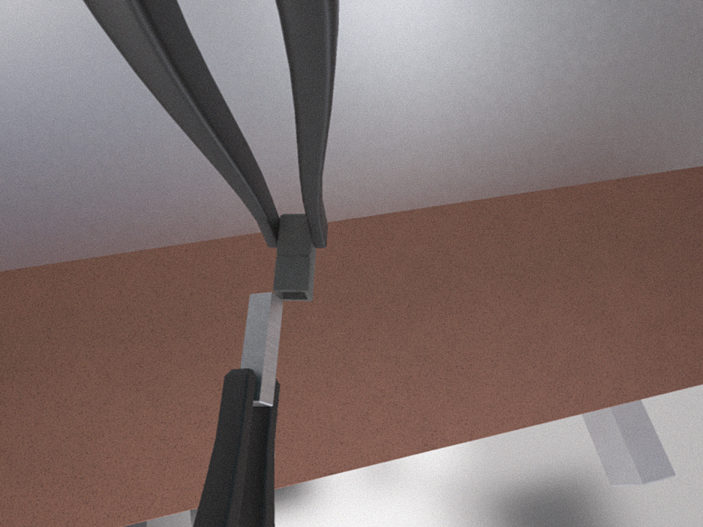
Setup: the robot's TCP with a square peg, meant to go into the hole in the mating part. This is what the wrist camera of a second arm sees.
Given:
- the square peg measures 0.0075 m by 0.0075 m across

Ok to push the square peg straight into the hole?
Not yet. Swing the square peg's back end 3° away from the viewer, pivoting on its leading end. Twist it 17° clockwise, as seen from its back end. Shift the square peg 7.9 mm to the right and 2.5 mm toward the viewer. Then guide it straight in.
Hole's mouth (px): [293, 295]
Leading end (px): [266, 297]
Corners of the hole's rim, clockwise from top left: [277, 291], [304, 291], [308, 299], [282, 299]
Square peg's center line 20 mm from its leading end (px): [259, 361]
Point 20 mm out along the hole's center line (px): [287, 361]
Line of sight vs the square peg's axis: 71°
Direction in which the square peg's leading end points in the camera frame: [0.04, -0.91, 0.41]
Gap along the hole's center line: 0.4 mm
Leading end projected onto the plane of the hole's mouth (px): [267, 295]
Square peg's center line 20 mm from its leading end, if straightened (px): [260, 362]
